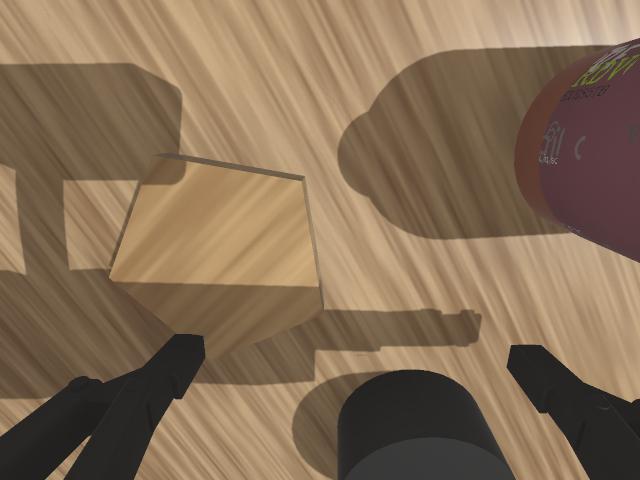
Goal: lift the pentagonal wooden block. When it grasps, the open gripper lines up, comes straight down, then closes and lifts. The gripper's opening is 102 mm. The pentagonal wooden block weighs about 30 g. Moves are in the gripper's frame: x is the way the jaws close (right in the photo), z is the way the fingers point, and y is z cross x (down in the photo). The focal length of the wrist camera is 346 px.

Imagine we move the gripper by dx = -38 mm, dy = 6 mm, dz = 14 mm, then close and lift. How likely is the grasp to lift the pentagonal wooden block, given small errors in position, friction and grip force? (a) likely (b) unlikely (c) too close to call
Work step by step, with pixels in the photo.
Open fingertips: [123, 334] and [385, 342]
Their height above the table: 7 mm
Way in: clear.
The fingers overlap it by 6 mm from their tips.
They meet a corner or a slope.
That's too steep for friction to hold.
Answer: b
